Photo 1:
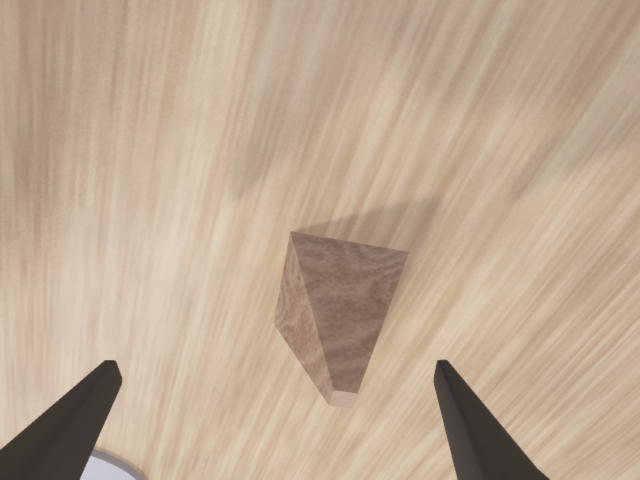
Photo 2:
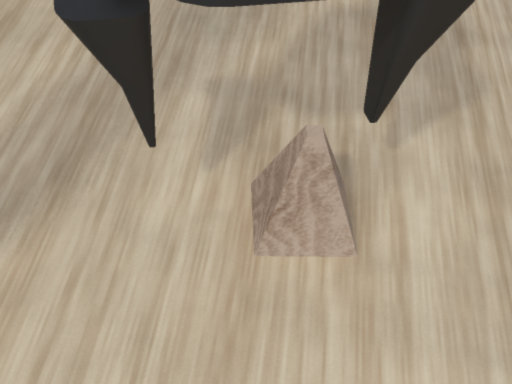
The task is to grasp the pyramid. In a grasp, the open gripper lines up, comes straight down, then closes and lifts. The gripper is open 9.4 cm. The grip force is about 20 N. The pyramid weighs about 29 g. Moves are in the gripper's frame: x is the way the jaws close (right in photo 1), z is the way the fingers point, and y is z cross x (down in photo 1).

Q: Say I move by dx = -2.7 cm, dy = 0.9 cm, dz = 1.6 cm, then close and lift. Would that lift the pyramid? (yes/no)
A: no

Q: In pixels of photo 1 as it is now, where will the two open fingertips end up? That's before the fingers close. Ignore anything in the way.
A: (67, 352) and (339, 351)

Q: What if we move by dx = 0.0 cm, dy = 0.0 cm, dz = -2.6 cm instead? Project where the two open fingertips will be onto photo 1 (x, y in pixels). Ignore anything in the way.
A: (73, 453) and (460, 454)

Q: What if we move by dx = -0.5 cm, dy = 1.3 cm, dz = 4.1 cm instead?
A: (158, 312) and (392, 312)

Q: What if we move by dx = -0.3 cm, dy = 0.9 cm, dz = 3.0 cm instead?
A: (153, 324) and (405, 324)
